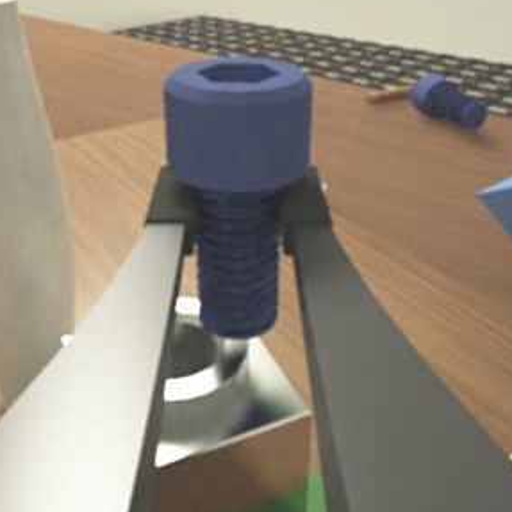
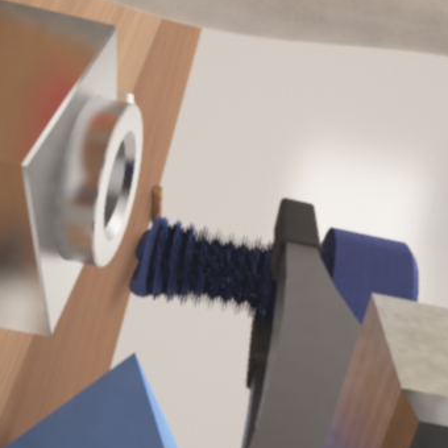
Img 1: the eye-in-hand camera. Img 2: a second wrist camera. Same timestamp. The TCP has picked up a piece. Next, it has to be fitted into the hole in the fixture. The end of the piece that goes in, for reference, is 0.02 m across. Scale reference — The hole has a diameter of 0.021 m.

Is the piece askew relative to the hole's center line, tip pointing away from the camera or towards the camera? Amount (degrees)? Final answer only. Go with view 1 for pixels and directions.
0 degrees

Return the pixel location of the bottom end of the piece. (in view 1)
(238, 315)

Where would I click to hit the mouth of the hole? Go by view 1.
(175, 343)

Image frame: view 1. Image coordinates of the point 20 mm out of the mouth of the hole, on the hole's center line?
(171, 274)

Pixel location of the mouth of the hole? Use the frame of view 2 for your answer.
(120, 186)

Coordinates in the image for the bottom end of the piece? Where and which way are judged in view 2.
(148, 255)

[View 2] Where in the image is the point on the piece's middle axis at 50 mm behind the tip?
(355, 297)

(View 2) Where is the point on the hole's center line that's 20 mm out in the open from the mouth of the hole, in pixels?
(209, 204)

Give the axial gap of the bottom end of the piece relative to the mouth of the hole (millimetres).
8.3 mm

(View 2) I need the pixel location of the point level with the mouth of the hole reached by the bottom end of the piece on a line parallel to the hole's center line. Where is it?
(112, 248)

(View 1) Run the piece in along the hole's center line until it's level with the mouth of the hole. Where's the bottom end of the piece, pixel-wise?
(238, 343)
